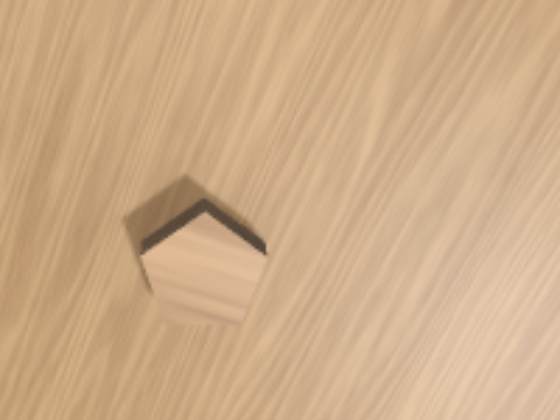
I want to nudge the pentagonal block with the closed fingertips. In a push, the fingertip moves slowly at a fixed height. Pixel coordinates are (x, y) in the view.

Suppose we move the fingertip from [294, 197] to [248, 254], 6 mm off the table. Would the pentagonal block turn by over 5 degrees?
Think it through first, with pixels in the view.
In the view, it goes mostly down.
The center of mass is at [203, 268].
The push's line passes right of the center of mass.
Pushing down, right of the center of mass, turns it clockwise.
Answer: Yes
